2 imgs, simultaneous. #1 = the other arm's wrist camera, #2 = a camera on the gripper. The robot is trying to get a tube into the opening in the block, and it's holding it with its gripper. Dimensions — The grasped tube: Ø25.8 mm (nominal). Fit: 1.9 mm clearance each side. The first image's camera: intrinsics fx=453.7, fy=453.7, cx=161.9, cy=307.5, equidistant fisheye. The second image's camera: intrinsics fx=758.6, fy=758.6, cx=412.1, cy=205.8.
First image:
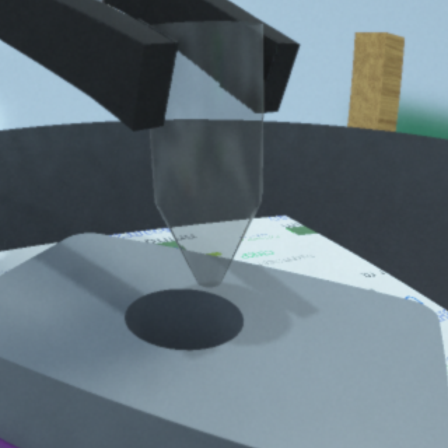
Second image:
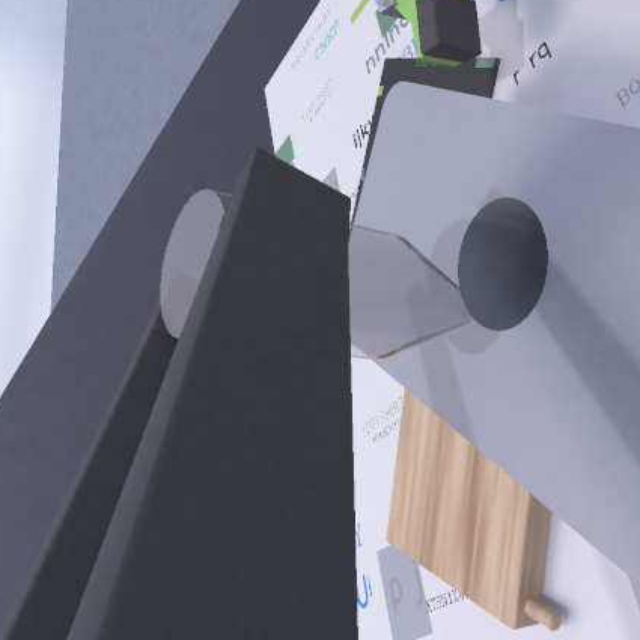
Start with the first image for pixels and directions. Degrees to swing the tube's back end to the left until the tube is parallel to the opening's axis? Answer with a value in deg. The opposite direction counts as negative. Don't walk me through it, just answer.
-3.7

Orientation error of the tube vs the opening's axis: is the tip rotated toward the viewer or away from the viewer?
away

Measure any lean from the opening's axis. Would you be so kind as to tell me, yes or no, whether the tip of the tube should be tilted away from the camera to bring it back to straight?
No

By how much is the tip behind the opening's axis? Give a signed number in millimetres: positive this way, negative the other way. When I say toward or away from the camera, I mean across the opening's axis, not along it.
10.6
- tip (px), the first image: (209, 281)
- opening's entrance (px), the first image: (184, 316)
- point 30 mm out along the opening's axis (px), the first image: (188, 198)
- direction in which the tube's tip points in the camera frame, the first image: [0.06, 0.84, 0.54]
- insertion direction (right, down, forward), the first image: [-0.01, 0.87, 0.49]
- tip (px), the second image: (464, 310)
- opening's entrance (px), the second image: (499, 263)
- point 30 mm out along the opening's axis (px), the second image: (387, 248)
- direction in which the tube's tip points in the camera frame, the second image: [0.77, 0.21, 0.60]
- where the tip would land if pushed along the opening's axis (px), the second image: (481, 311)
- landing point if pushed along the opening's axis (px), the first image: (208, 297)

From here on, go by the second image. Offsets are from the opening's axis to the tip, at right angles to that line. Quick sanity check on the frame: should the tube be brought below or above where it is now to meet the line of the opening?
Above
